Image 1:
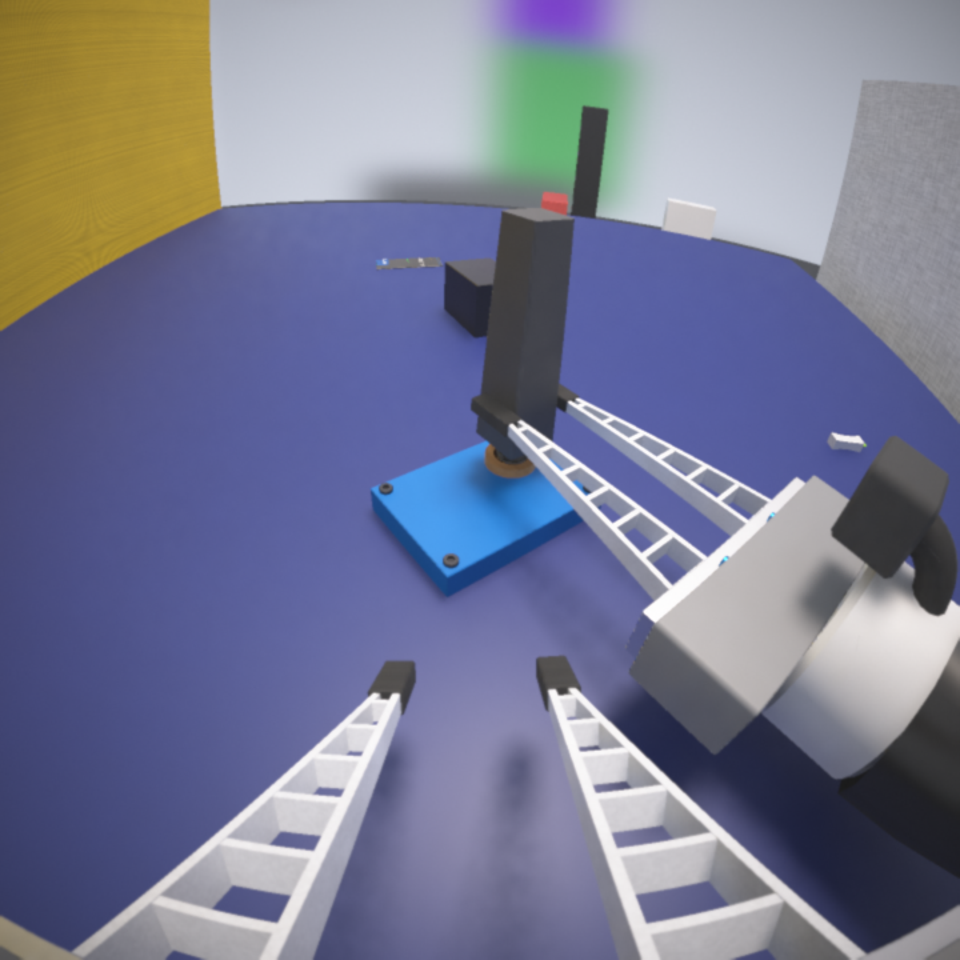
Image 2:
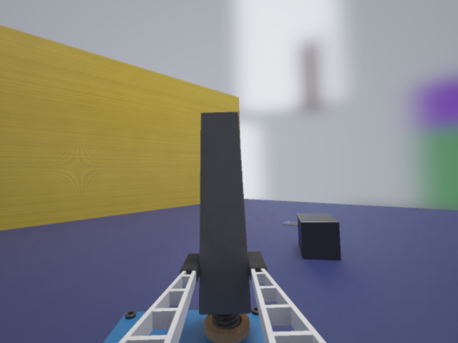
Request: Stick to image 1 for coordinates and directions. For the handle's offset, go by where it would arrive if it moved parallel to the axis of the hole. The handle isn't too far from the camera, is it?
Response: No, it isn't.
